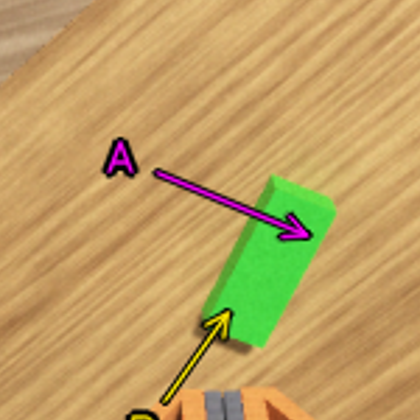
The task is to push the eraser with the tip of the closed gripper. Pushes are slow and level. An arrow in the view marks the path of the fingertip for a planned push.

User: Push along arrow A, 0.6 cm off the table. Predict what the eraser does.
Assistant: It slides, and turns clockwise by about 50° (seen from above).
